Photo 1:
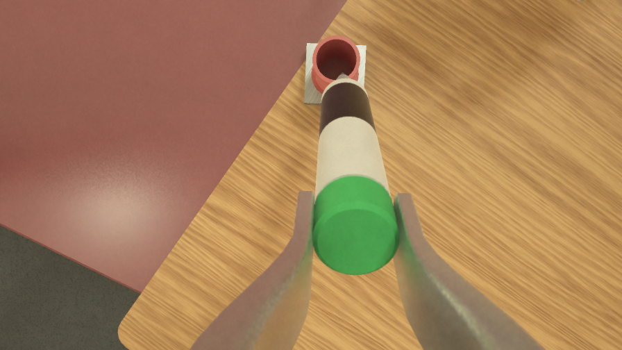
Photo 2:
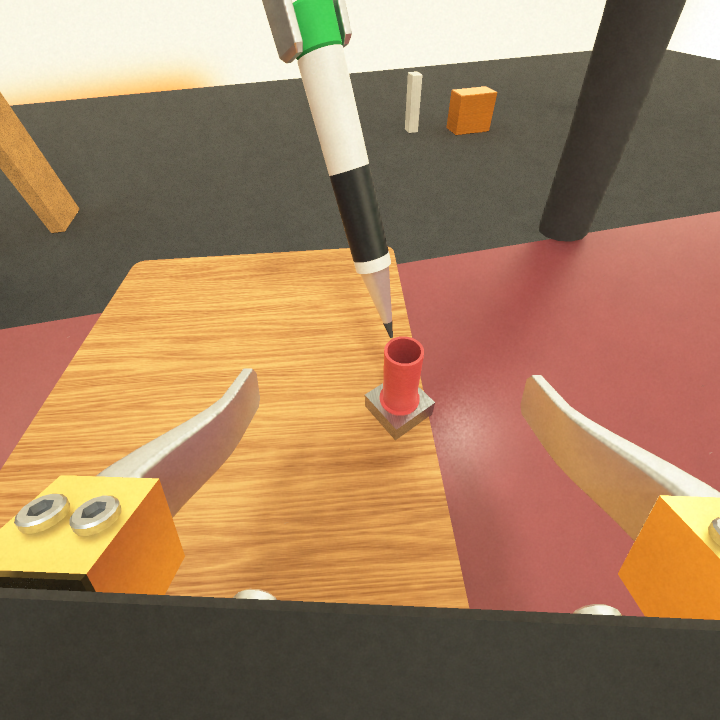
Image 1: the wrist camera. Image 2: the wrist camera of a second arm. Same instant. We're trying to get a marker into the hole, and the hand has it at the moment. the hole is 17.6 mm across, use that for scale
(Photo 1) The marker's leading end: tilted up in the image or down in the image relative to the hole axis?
Up
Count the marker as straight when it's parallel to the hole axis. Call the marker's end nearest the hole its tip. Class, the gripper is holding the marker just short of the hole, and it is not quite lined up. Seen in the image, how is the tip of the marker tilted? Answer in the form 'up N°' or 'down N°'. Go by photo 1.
up 22.0°
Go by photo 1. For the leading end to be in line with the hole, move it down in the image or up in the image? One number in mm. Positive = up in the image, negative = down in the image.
7.3
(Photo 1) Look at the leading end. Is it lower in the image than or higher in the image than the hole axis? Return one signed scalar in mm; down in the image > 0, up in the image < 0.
7.3
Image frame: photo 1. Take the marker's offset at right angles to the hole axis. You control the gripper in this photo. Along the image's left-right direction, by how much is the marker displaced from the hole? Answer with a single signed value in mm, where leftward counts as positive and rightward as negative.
-2.6 mm
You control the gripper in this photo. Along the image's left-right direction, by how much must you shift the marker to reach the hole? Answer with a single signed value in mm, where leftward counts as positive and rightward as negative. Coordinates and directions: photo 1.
+2.6 mm
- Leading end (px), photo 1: [342, 74]
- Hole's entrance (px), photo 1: [336, 59]
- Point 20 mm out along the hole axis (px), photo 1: [337, 50]
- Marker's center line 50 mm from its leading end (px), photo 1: [345, 112]
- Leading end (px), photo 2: [391, 337]
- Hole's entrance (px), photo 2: [404, 350]
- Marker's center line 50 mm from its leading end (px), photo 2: [367, 241]
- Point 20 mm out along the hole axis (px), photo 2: [406, 322]
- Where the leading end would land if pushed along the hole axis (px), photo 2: [391, 345]
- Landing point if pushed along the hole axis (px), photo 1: [342, 76]
